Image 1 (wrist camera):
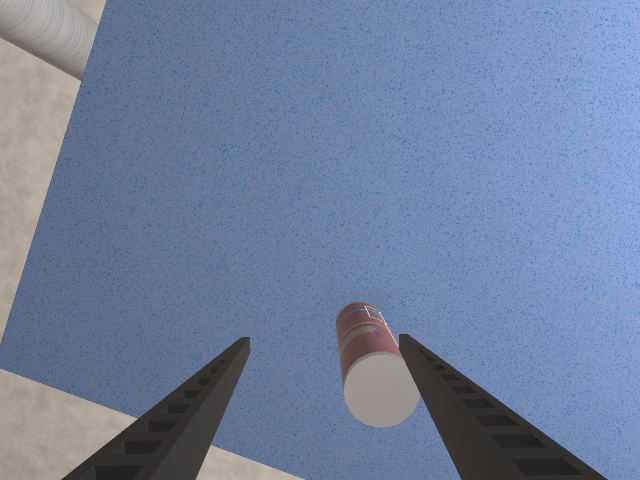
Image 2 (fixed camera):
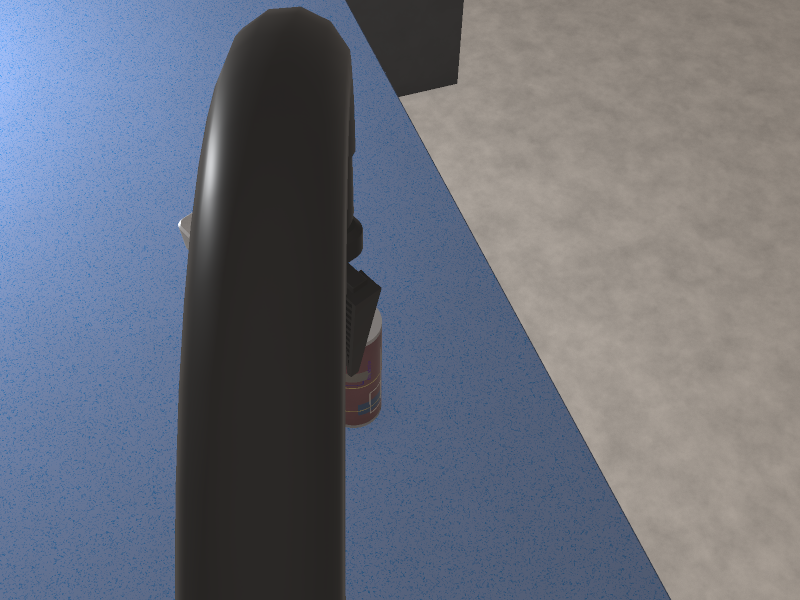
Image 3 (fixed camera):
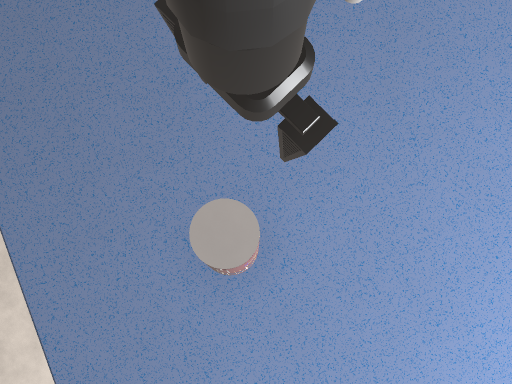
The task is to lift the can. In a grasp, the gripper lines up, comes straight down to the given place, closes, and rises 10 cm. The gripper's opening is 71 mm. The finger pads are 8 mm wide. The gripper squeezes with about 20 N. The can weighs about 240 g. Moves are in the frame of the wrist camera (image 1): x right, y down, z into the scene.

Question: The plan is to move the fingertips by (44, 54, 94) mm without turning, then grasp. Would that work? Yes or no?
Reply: Yes
